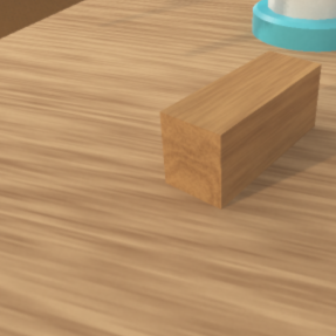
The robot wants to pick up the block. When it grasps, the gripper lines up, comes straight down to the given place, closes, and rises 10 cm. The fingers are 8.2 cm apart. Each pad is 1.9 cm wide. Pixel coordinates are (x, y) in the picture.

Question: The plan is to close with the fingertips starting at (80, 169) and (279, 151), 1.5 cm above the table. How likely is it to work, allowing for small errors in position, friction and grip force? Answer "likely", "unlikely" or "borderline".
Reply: unlikely
